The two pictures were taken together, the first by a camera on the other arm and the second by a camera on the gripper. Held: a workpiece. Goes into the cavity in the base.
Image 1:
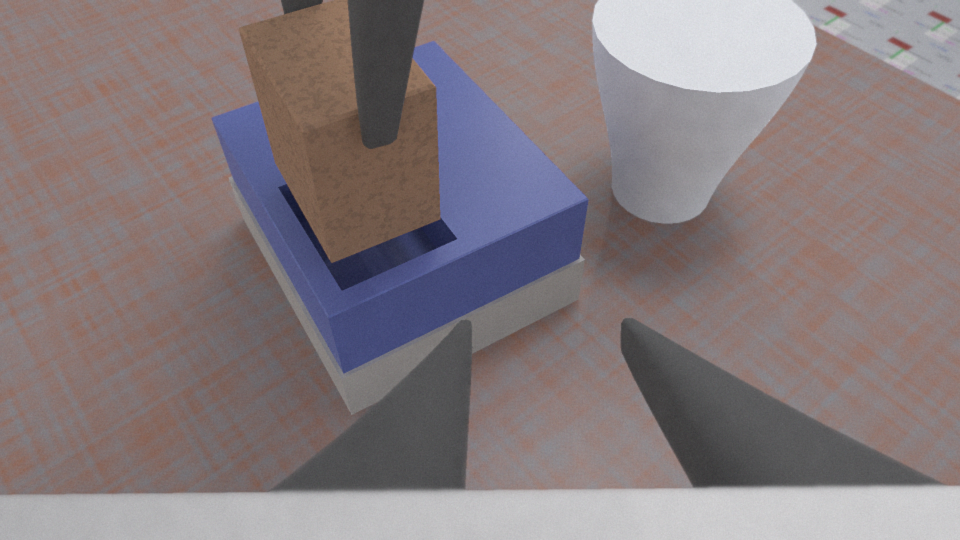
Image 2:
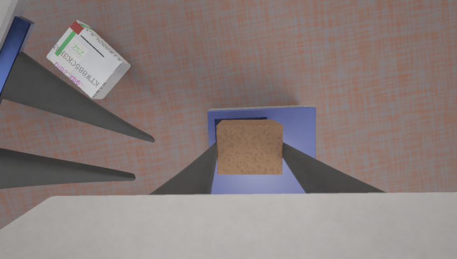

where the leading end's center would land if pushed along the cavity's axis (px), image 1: (357, 201)
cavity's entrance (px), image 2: (241, 138)
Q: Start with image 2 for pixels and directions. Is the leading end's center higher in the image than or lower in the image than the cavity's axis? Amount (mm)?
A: 0.2 mm higher
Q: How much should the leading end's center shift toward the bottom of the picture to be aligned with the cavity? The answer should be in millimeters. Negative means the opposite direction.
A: 0.2
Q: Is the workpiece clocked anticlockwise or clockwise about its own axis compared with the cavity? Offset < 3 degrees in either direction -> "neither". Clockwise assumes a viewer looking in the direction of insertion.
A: neither
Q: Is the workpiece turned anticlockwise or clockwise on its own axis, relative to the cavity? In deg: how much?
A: 2 degrees clockwise
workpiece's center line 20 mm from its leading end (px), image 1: (347, 140)
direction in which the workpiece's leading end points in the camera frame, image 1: [-0.02, 0.61, 0.80]
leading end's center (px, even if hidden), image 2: (247, 138)
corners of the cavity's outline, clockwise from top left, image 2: (214, 119), (267, 117), (267, 157), (216, 158)
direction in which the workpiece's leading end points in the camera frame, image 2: [0.05, -0.13, 0.99]
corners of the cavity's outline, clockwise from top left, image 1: (277, 187), (384, 145), (457, 239), (341, 291)
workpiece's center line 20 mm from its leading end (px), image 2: (248, 142)
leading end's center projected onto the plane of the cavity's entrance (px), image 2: (247, 137)
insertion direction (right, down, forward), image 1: [0.00, 0.63, 0.78]
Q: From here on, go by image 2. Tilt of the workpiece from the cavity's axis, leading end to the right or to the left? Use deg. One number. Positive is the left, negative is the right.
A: -2
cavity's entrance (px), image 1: (365, 212)
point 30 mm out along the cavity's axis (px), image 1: (350, 132)
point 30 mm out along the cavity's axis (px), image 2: (243, 144)
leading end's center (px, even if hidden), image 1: (355, 192)
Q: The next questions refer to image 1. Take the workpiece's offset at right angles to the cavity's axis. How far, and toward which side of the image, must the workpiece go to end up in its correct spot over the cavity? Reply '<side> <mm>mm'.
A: right 1.6mm
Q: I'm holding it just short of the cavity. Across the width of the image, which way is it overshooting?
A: To the left.
